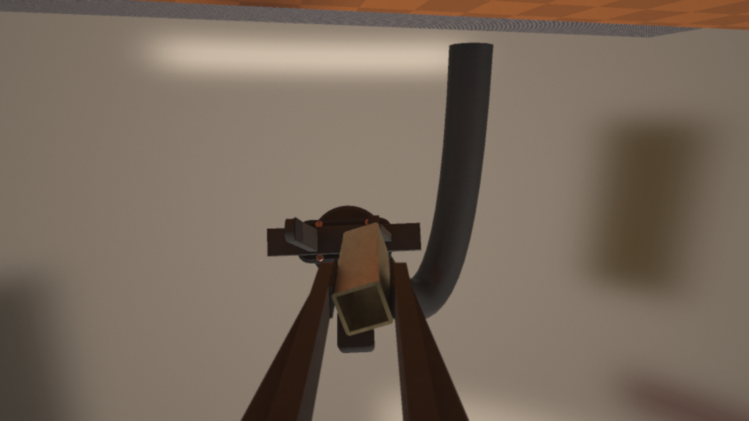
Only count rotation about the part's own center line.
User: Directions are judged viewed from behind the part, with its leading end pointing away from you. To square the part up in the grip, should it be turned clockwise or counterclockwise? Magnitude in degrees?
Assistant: Clockwise, 18°
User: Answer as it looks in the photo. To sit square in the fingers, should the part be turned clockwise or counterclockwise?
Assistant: Clockwise
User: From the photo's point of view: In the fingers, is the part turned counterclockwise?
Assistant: Yes
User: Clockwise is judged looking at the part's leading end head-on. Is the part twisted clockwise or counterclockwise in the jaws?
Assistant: Clockwise
